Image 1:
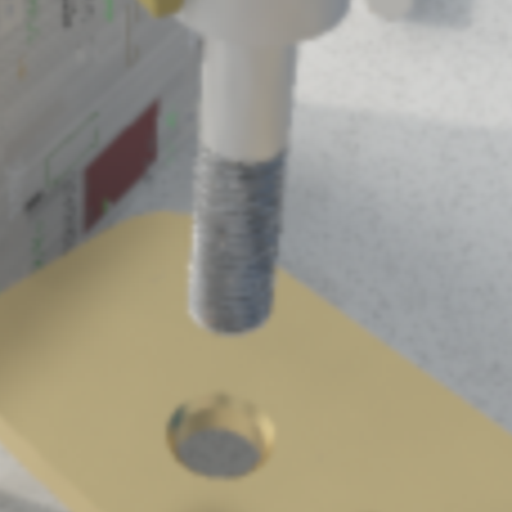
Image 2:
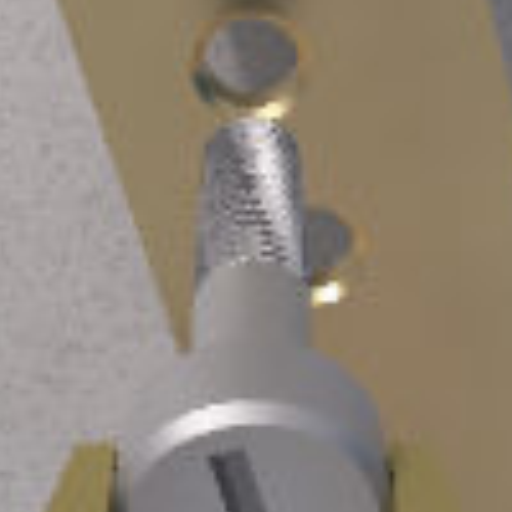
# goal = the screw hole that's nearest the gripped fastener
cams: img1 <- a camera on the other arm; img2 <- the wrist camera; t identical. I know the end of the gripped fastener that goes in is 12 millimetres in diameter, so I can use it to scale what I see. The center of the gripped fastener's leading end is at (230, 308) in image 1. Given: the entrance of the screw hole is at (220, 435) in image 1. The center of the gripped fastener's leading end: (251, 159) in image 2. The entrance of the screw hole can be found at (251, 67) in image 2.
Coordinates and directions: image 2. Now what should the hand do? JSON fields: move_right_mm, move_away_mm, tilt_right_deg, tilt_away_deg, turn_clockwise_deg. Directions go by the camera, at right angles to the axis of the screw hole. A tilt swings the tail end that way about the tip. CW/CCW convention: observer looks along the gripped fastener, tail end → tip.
{"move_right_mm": 0.0, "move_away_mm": 0.1, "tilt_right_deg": 0, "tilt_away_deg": 0, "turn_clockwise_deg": 0}
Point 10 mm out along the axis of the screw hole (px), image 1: (224, 389)
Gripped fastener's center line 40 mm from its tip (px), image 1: (249, 77)
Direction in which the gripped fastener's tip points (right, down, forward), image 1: [-0.04, 0.83, 0.56]
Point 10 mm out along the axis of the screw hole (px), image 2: (251, 100)
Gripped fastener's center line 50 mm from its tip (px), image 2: (252, 431)
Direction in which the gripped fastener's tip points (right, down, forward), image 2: [0.00, -0.32, 0.95]
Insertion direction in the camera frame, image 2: [0.00, -0.32, 0.95]
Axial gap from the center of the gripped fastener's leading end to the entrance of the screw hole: 26.3 mm
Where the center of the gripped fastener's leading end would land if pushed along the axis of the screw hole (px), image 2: (251, 66)
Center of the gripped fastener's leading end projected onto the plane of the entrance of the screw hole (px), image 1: (220, 434)
